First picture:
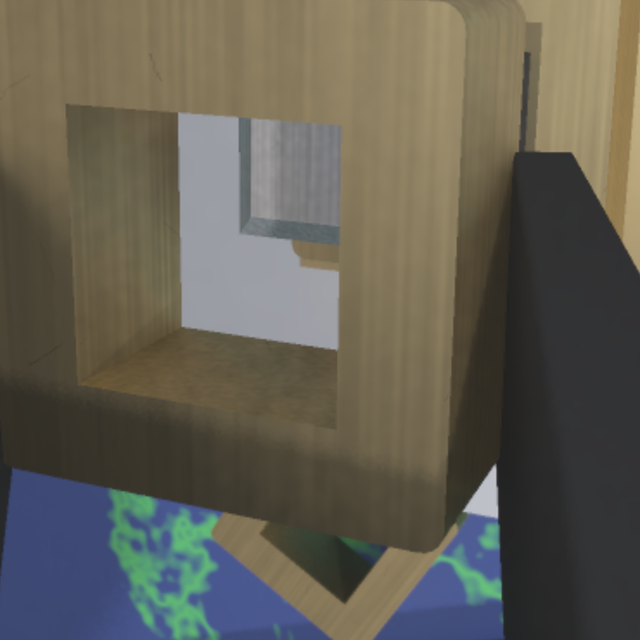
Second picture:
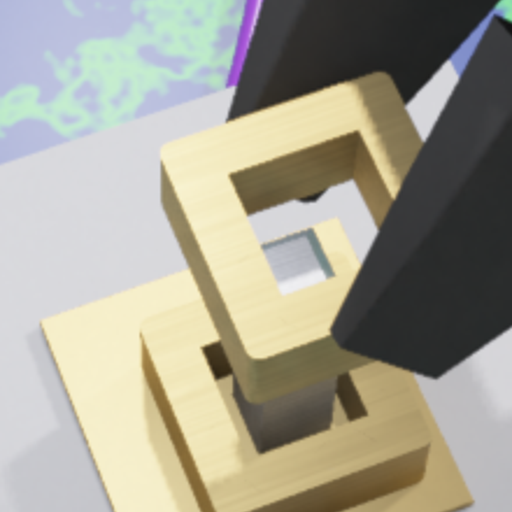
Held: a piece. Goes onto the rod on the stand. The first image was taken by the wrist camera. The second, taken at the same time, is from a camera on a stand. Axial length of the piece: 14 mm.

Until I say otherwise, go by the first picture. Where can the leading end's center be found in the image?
(292, 221)
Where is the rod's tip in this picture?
(296, 171)
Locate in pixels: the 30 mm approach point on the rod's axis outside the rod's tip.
(59, 263)
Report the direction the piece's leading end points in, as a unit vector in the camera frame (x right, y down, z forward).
[0.36, -0.23, 0.90]
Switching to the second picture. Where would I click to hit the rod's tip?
(291, 267)
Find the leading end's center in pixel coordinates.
(316, 259)
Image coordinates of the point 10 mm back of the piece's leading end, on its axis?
(319, 226)
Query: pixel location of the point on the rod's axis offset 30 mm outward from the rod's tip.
(298, 161)
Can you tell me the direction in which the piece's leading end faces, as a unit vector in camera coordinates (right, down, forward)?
[0.03, 0.58, 0.81]
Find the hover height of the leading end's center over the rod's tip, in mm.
0.2 mm
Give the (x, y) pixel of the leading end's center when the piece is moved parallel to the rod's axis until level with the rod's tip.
(316, 260)
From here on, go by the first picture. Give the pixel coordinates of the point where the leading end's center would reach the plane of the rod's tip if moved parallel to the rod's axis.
(293, 220)
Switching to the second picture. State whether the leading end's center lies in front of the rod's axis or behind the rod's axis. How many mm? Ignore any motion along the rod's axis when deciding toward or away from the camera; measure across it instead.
Behind, 1.5 mm
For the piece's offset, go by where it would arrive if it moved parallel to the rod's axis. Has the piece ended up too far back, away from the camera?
Yes
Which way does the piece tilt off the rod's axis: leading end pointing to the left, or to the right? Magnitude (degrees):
0°
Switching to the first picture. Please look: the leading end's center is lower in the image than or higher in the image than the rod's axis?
Lower
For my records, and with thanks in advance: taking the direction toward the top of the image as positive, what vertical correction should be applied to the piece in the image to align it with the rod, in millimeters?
+3.3 mm
